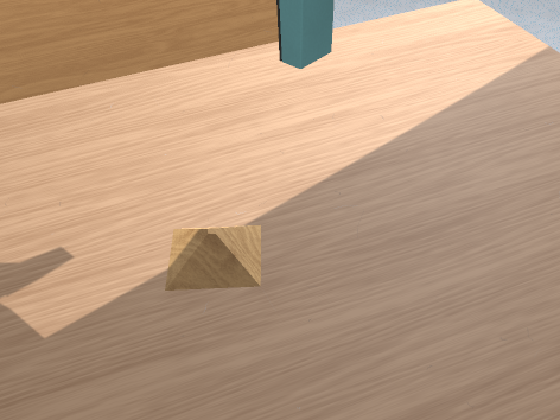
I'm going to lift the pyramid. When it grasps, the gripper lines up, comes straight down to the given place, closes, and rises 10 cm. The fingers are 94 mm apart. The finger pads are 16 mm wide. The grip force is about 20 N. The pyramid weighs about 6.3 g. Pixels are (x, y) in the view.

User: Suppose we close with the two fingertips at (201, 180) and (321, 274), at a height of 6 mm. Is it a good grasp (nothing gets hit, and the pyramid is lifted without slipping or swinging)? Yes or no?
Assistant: No
